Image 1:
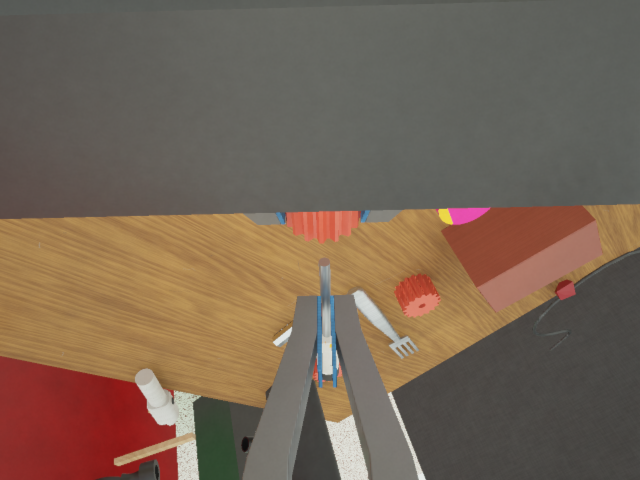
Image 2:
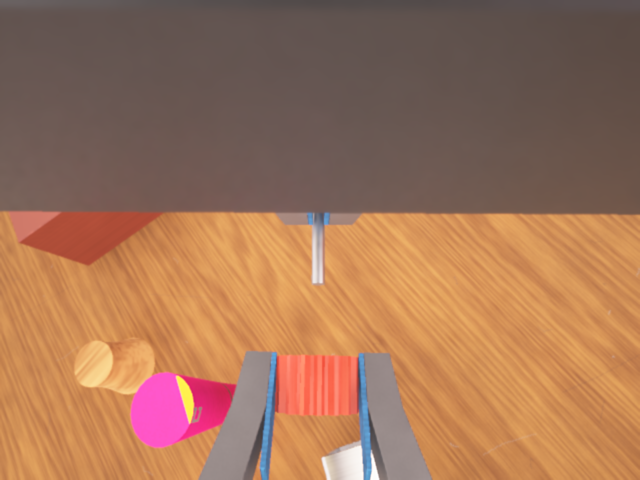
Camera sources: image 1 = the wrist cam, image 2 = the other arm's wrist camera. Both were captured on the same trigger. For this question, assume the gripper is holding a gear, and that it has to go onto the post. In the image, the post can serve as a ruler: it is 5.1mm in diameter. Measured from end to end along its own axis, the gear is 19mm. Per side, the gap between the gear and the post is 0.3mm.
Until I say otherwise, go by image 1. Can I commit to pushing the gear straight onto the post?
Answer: No. Shift the gear 2 mm toward the viewer. Then guide it straight on.
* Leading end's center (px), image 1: [322, 215]
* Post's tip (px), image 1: [324, 261]
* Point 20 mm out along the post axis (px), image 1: [323, 230]
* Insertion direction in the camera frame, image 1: [0.03, 0.67, 0.74]
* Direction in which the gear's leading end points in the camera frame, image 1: [0.02, 0.68, 0.74]
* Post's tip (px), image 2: [318, 284]
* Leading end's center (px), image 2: [317, 356]
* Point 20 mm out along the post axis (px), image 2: [318, 337]
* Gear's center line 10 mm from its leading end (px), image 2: [317, 385]
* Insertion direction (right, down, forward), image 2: [0.00, -0.96, 0.30]
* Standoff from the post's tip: 27 mm
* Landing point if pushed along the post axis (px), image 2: [318, 284]
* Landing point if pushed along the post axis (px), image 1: [324, 259]
